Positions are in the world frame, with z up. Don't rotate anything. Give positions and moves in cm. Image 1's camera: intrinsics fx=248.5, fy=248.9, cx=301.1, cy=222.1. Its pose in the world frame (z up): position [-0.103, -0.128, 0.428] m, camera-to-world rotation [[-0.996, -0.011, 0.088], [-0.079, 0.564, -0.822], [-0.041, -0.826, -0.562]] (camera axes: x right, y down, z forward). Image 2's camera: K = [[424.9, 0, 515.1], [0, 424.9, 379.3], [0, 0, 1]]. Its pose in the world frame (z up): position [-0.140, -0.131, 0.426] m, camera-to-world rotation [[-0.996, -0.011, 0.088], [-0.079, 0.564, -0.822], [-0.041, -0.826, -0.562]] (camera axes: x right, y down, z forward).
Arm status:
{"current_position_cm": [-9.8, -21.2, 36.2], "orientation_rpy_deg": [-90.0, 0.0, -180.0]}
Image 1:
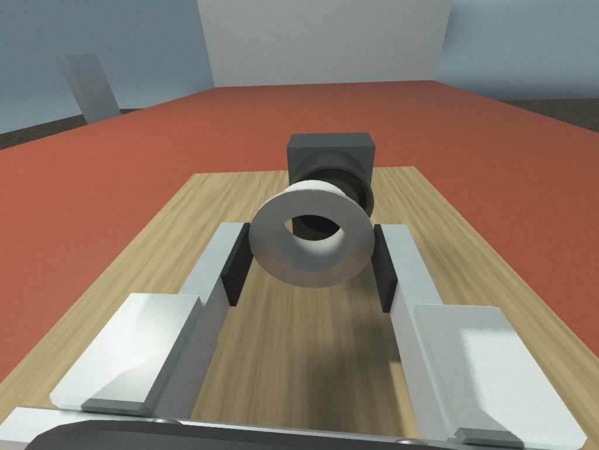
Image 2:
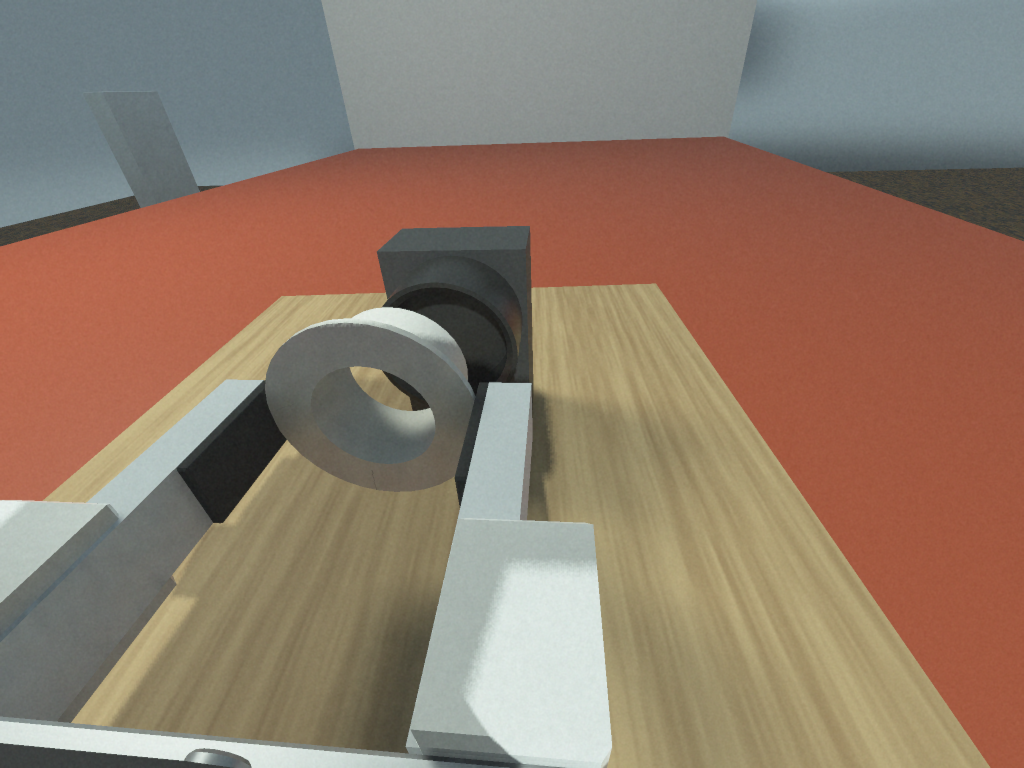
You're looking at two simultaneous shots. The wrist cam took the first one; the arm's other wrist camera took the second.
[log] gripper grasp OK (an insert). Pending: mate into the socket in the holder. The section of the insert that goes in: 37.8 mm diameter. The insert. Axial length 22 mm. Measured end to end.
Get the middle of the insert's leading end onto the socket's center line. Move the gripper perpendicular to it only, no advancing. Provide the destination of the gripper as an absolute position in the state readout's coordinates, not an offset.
[-10.7, -21.2, 35.8]
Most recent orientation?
[-90.0, 0.0, -180.0]
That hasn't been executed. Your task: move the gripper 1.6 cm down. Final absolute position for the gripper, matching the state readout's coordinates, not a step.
[-9.8, -21.2, 34.6]
